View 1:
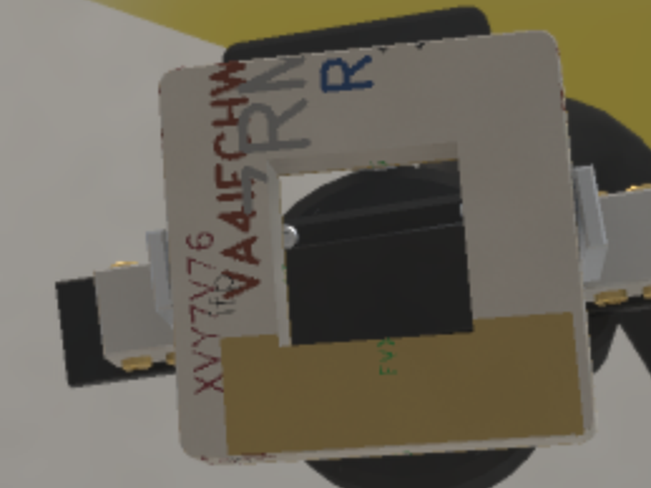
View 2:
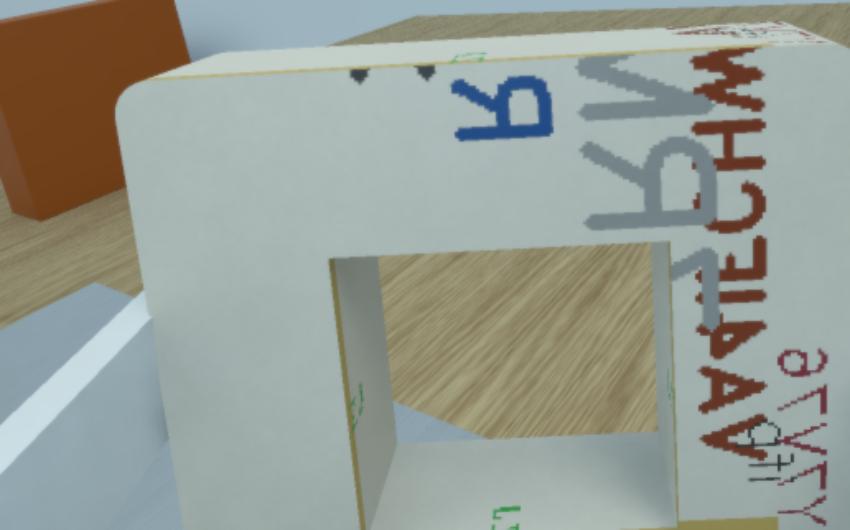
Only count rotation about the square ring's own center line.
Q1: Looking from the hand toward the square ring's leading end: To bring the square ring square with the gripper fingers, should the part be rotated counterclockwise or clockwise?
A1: clockwise
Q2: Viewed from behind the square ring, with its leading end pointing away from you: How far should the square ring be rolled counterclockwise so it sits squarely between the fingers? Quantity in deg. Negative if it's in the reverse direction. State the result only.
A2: -4
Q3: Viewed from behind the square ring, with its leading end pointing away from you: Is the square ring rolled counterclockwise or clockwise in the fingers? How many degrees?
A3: counterclockwise, 4 degrees
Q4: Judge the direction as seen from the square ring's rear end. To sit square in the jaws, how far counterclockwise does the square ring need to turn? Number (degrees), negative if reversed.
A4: -4
